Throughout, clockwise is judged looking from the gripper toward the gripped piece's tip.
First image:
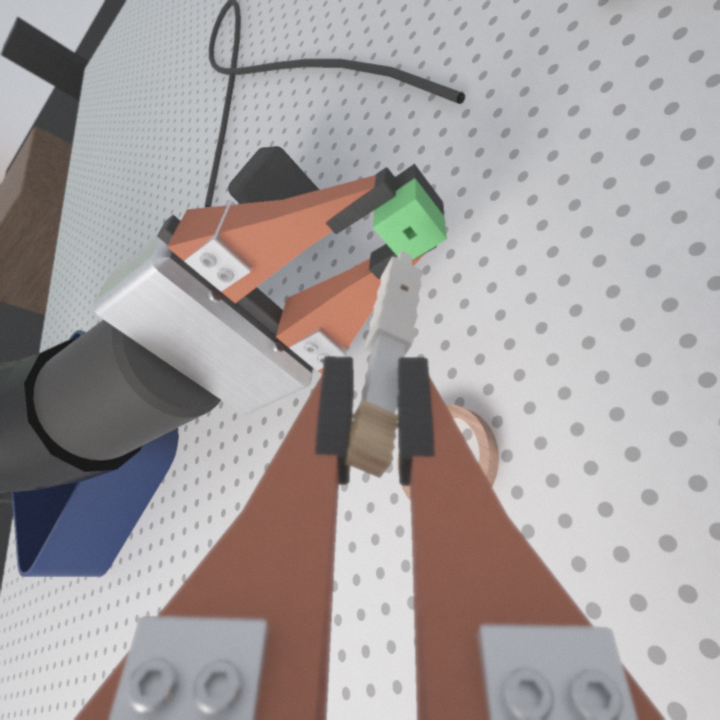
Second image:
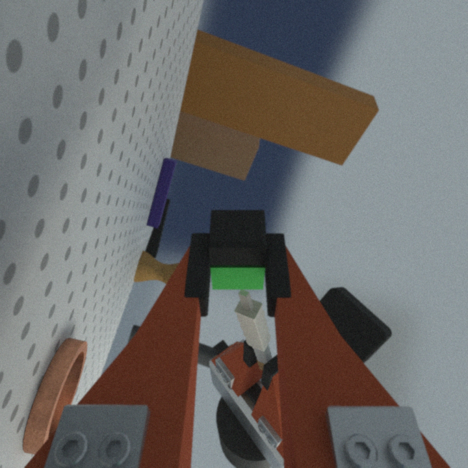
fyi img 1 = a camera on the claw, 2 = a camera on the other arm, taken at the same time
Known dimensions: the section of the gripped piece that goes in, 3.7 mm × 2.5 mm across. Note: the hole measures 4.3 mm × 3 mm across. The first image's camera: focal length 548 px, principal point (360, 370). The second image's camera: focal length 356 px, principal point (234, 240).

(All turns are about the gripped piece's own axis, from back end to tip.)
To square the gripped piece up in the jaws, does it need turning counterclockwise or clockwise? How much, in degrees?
counterclockwise, 25°
